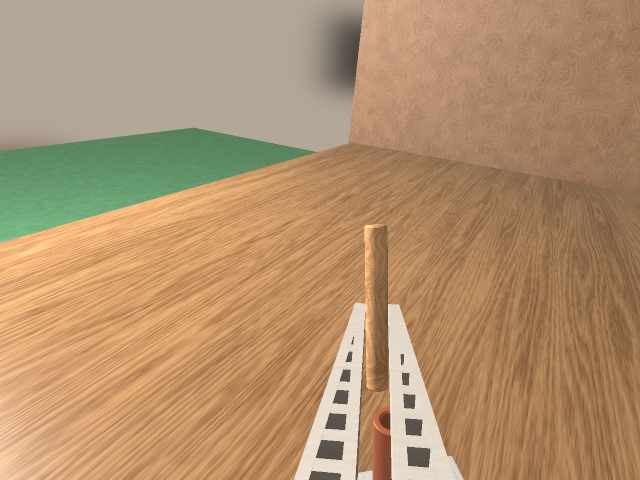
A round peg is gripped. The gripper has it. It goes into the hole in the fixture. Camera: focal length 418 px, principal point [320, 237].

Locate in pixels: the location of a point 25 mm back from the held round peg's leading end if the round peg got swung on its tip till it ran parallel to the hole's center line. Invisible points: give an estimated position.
[378, 336]
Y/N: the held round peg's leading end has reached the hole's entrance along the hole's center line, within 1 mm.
no
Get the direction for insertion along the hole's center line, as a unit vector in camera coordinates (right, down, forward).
[0.04, 0.91, 0.41]
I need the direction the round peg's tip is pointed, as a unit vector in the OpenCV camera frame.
[0.02, 1.00, 0.08]
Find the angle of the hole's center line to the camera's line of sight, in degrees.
42.4
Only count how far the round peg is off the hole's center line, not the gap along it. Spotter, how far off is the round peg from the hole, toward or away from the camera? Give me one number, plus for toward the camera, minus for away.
+6 mm
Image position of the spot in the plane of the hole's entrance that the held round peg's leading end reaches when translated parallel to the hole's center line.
[376, 429]
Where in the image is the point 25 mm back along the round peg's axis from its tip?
[376, 326]
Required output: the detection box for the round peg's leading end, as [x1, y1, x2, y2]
[368, 383, 386, 391]
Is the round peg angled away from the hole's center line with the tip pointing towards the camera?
yes
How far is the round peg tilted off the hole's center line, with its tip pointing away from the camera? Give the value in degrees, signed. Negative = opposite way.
-19.5
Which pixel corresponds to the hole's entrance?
[391, 420]
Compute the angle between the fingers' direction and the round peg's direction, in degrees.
111.1
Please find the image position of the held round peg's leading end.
[377, 387]
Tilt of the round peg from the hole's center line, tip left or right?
right
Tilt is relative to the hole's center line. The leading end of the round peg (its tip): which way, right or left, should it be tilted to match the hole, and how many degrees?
Left, 1.8°
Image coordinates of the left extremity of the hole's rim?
[380, 419]
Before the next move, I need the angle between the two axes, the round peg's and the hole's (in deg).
19.6
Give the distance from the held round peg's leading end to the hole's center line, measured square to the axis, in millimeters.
8
